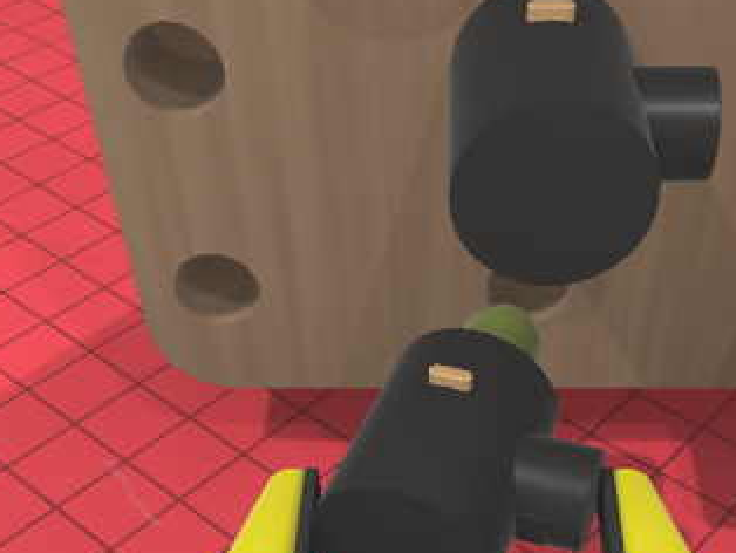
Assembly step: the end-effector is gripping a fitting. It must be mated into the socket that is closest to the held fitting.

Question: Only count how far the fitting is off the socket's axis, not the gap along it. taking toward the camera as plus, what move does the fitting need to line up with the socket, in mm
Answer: -1 mm

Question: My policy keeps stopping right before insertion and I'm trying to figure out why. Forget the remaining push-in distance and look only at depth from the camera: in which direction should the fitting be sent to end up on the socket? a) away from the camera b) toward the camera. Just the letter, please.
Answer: a

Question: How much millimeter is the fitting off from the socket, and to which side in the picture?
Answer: 3 mm to the left

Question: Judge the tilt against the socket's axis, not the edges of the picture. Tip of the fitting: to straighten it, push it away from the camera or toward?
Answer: Toward

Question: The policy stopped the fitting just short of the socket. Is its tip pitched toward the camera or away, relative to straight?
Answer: Its tip is pitched away from the camera.

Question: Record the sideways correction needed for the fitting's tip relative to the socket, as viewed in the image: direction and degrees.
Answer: Left, 18.0°

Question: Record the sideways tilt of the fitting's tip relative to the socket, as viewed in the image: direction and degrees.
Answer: Right, 18.0°
